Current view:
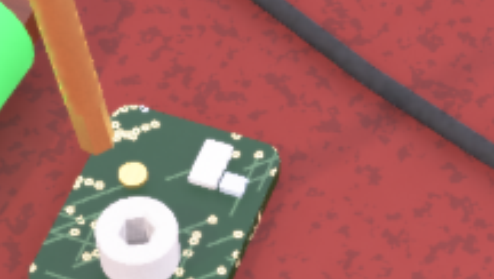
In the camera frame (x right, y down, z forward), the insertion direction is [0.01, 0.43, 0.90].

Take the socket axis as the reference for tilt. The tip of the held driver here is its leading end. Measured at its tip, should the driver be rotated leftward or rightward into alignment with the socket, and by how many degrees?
Leftward, 6°
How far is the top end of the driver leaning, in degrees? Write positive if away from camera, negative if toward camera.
+3°
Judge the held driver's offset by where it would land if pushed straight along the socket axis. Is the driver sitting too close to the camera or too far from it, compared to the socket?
Too far
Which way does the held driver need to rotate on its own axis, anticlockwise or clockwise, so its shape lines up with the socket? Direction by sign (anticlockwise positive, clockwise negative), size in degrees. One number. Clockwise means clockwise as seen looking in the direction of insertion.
-18
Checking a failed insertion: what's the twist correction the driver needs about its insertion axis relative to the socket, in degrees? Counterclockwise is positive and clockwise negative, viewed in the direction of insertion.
-18°
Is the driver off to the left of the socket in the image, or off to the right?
It's off to the left.
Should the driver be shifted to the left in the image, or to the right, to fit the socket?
It should be shifted to the right.
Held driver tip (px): (98, 142)
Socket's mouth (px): (136, 228)
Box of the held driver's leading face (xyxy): [81, 129, 114, 156]
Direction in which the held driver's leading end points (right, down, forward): [0.12, 0.46, 0.88]
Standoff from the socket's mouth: 2.28 cm
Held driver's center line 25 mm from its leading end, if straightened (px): (79, 34)
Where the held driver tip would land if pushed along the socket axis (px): (112, 224)
